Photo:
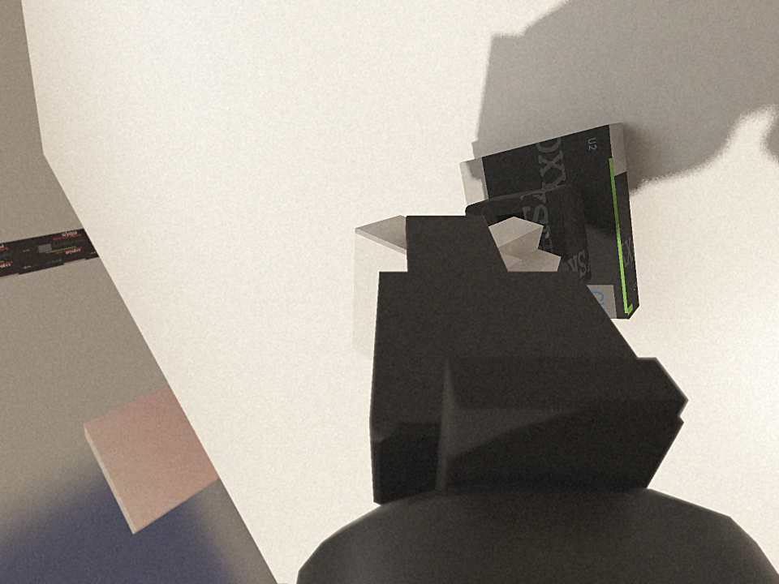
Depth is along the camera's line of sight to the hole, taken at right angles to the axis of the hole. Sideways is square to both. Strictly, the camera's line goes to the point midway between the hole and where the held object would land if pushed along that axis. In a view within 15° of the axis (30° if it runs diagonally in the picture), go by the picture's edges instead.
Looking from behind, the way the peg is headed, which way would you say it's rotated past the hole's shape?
Clockwise.

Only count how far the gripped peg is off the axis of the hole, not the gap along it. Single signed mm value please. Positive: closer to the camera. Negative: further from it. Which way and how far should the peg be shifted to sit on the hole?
-7.9

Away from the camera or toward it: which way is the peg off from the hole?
toward

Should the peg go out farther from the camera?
Yes

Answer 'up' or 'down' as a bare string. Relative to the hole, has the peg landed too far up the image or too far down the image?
down
